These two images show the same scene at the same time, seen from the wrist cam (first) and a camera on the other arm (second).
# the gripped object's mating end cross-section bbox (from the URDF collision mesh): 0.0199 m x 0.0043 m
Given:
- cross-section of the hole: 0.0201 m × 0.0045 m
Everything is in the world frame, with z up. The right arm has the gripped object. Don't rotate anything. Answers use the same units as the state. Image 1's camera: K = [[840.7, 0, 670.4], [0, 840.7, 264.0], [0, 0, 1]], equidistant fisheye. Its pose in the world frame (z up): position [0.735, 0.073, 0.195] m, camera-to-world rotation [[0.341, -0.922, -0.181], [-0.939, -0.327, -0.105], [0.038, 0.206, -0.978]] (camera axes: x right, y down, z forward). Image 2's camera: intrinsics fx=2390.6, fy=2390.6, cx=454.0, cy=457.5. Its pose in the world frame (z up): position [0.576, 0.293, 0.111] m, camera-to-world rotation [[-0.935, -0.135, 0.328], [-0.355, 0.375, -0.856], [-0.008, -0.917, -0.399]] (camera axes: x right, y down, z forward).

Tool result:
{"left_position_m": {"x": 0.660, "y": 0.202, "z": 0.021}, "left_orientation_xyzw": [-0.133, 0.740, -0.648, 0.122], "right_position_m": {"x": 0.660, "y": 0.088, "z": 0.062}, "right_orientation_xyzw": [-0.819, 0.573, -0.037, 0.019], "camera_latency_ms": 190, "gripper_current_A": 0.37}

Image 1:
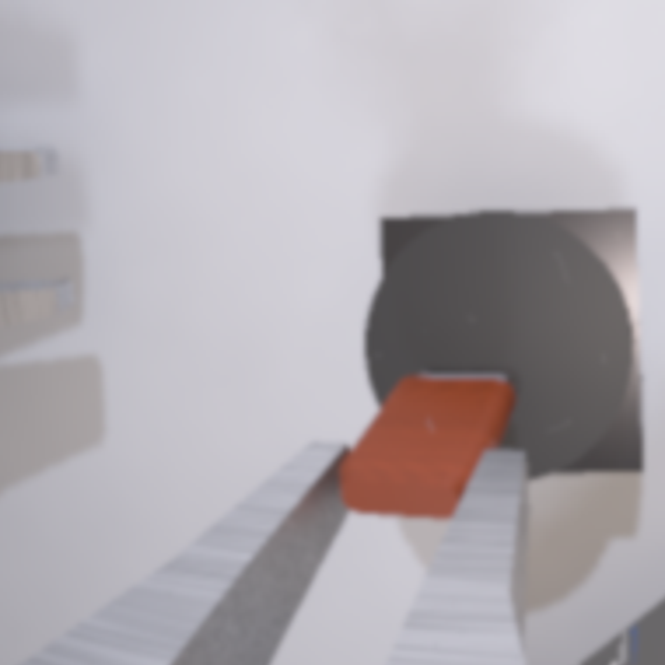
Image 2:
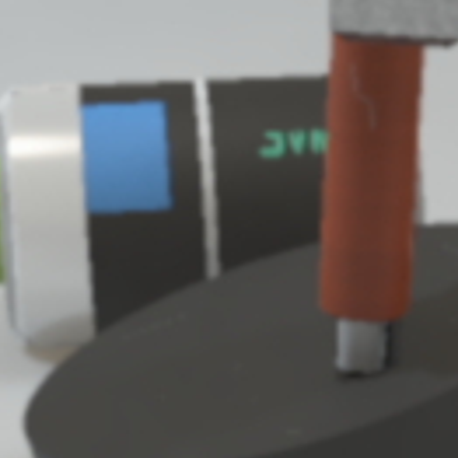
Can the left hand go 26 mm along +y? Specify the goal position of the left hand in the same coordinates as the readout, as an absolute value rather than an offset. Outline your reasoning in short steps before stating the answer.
Now at {"x": 0.660, "y": 0.202, "z": 0.021}
Move by {"x": 0.000, "y": 0.026, "z": 0.000}
x: 0.660 + 0.000 = 0.660
y: 0.202 + 0.026 = 0.228
z: 0.021 + 0.000 = 0.021
So: {"x": 0.660, "y": 0.228, "z": 0.021}

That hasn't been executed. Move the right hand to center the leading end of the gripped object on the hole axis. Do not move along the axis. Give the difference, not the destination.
{"x": 0.000, "y": -0.001, "z": 0.000}
